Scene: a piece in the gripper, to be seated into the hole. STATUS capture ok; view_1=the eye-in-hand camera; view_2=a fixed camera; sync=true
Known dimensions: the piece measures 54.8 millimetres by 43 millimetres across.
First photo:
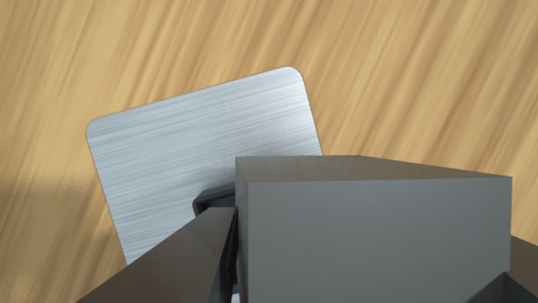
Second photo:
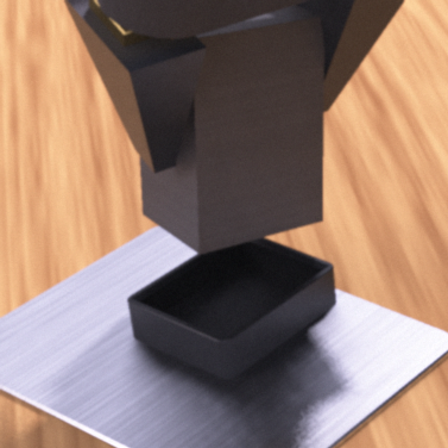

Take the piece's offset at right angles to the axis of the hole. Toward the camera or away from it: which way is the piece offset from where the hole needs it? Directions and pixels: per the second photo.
Away

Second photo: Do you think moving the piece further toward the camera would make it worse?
No

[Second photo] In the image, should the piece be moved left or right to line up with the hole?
Left

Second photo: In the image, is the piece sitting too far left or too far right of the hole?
Right

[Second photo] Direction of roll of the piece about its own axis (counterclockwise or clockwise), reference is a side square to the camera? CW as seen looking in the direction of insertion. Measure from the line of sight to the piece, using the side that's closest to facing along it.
Counterclockwise

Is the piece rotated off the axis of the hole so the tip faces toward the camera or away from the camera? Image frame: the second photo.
Toward

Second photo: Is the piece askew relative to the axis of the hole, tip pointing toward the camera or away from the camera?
Toward

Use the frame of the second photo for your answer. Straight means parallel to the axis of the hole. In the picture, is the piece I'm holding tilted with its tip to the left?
Yes

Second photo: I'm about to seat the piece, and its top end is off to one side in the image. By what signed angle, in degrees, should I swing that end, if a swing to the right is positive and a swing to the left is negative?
-5°

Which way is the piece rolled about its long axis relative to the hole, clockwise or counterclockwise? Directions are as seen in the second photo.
Clockwise
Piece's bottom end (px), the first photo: (298, 204)
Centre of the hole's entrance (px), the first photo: (267, 233)
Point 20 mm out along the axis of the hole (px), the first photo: (267, 248)
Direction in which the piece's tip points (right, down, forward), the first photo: [-0.13, -0.04, 0.99]
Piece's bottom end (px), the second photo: (233, 218)
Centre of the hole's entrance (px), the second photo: (231, 281)
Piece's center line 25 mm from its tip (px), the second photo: (231, 158)
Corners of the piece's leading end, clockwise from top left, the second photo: (142, 214), (263, 185), (323, 221), (199, 254)
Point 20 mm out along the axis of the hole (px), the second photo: (226, 236)
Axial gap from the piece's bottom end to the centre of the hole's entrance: 15.0 mm
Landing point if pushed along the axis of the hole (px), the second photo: (237, 251)
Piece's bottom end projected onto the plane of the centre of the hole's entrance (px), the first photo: (295, 196)

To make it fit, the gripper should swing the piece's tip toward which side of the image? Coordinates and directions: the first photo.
Right

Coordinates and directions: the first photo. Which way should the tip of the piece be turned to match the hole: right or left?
Right
